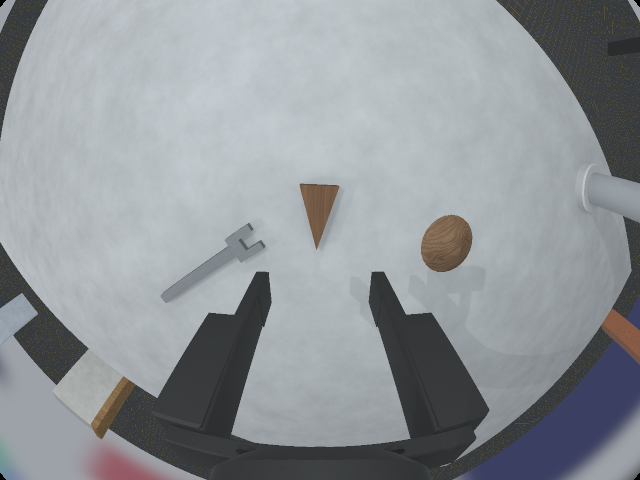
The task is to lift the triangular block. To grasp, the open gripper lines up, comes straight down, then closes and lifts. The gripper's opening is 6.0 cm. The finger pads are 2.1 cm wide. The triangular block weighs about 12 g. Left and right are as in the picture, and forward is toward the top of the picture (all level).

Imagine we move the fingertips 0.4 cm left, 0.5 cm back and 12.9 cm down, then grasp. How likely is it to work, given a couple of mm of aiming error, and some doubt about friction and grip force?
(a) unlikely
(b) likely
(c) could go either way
c
